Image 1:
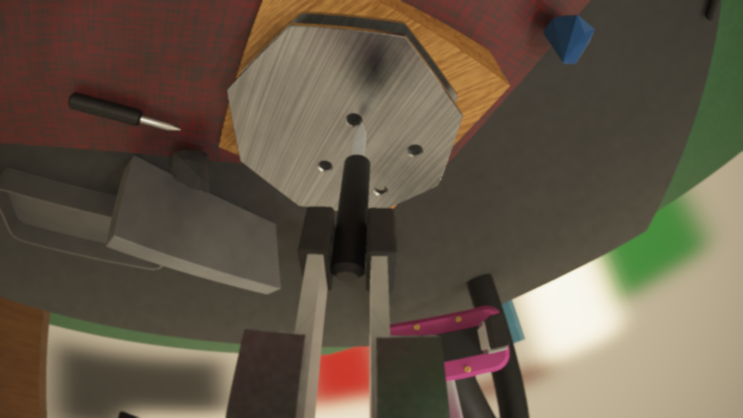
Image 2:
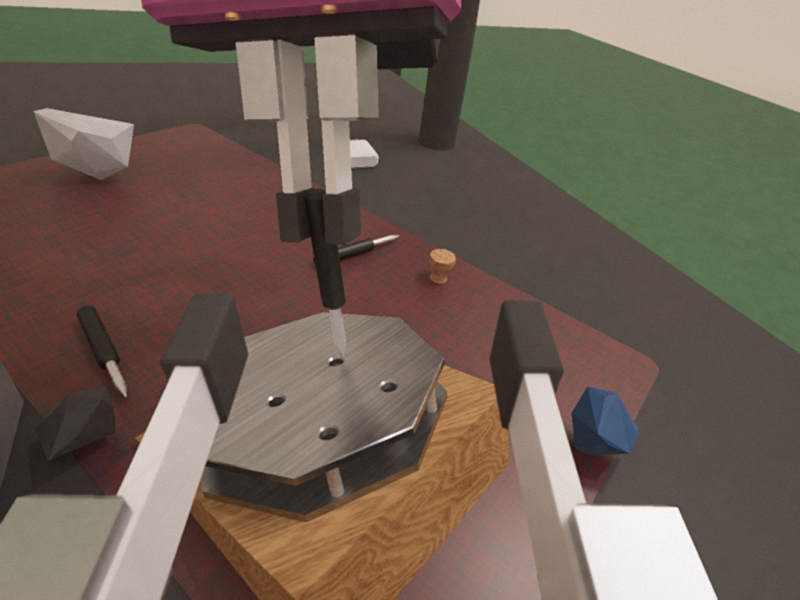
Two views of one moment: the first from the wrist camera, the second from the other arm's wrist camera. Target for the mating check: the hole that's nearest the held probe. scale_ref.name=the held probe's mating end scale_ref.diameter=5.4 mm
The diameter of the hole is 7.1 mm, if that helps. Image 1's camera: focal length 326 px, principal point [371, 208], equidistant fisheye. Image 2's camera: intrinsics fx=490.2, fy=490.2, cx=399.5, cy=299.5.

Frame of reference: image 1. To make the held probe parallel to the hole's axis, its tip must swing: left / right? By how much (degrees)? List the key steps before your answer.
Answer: Tip at [361, 122]
50 mm back along its center line: [353, 203]
If it were straight, that would be at [348, 203]
The difference has a component of 5.4 px right
At about 2.81 px/mm, that's 5.4 / 2.81 = 1.9 mm
Its back end leans asin(1.9 / 50) = 2° that way, so its tip points left
Answer: 2° right
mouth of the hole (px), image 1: [353, 120]
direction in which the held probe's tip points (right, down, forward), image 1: [0.03, -0.76, 0.65]
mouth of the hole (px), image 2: [335, 361]
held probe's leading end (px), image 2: [342, 357]
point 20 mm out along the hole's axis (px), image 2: [327, 325]
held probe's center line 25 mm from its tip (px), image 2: [335, 311]
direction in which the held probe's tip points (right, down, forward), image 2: [0.08, 0.88, 0.46]
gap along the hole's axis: 2.3 mm
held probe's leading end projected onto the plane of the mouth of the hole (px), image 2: [343, 361]
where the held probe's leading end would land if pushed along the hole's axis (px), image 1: [361, 120]
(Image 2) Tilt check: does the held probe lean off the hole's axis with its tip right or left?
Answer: left
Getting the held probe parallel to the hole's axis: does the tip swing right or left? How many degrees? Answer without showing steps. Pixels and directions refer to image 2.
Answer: 2° right
